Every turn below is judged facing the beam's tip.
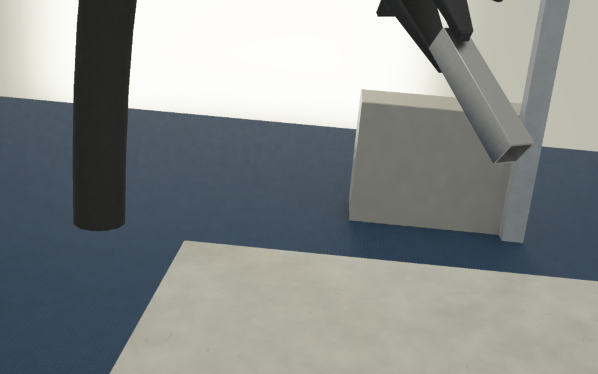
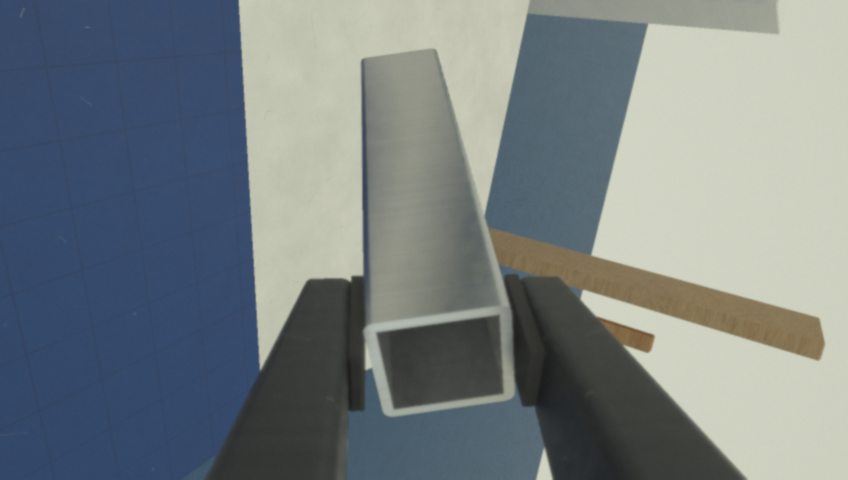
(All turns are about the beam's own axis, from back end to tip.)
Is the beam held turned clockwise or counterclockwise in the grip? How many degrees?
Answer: 9 degrees clockwise

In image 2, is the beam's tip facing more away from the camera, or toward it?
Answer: away

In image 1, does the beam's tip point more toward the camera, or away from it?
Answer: toward
